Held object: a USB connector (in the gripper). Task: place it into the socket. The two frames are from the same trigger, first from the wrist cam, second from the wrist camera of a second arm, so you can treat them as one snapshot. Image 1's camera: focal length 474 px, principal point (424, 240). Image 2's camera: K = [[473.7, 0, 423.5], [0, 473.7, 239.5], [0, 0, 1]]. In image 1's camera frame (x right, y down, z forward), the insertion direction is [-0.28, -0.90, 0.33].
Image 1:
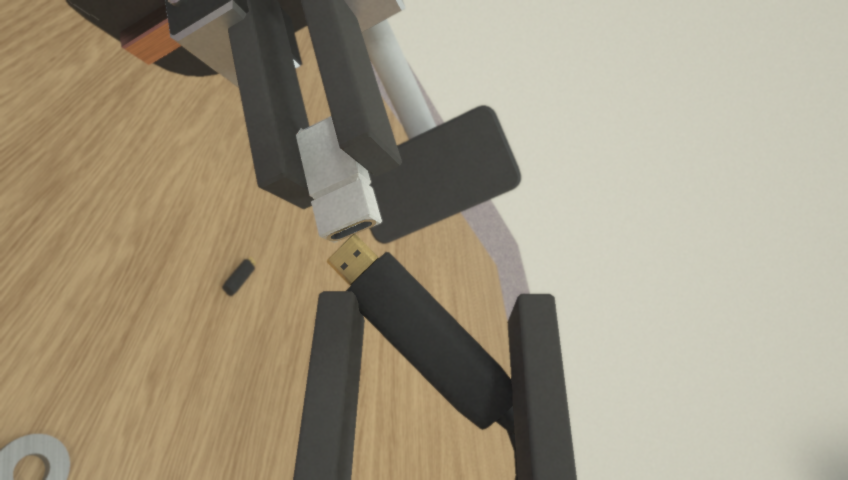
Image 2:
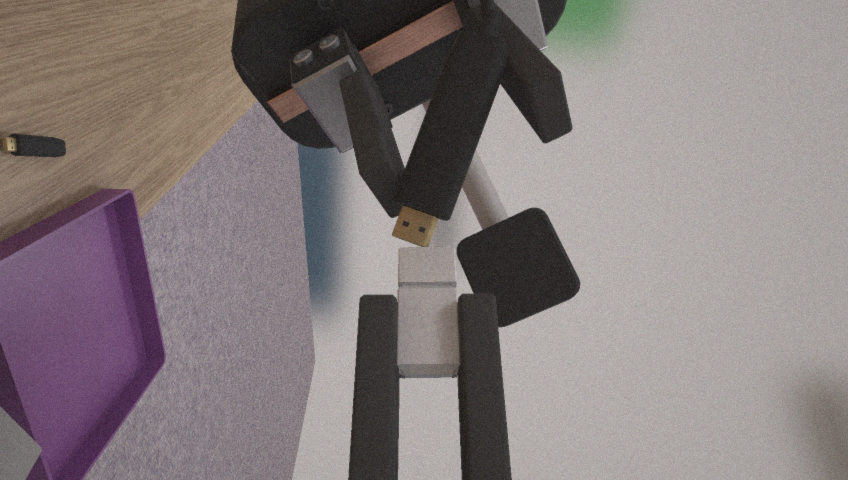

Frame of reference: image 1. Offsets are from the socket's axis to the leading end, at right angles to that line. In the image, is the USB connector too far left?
Yes
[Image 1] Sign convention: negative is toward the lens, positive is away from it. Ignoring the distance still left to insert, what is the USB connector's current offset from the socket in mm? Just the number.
2
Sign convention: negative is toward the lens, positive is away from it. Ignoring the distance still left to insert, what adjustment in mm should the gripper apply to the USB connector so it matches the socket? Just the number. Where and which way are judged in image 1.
-2
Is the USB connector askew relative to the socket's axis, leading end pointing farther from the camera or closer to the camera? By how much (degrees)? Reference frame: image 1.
closer, 16 deg
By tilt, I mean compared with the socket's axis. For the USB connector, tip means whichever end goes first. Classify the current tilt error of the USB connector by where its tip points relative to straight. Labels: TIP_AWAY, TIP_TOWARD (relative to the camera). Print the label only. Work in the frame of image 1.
TIP_TOWARD
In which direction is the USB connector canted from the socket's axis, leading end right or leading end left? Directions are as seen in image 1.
left
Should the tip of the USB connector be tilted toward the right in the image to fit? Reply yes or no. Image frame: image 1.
yes
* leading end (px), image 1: (340, 247)
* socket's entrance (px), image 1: (351, 230)
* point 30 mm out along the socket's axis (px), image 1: (390, 381)
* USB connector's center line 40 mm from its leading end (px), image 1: (479, 388)
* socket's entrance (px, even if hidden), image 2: (426, 252)
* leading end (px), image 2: (409, 242)
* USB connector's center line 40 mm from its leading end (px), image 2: (474, 66)
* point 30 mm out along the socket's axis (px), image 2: (425, 142)
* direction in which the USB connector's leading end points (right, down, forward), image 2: [-0.35, 0.94, -0.04]
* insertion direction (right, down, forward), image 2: [0.01, 0.87, -0.49]
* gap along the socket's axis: 2 mm
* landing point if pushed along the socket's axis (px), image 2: (409, 250)
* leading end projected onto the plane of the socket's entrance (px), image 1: (338, 238)
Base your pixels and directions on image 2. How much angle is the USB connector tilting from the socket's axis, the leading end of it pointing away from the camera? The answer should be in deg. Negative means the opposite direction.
+27
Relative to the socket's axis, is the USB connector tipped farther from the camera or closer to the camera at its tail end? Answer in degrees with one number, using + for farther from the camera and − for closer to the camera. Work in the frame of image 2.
-27
